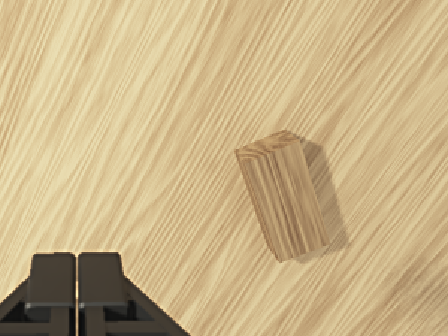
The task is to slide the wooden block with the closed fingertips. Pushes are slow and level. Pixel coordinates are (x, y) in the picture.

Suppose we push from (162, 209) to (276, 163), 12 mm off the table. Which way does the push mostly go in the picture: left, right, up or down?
right

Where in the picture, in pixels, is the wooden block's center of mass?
(282, 197)

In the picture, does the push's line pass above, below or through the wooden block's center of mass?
Above it

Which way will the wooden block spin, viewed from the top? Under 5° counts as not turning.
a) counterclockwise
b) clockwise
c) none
b
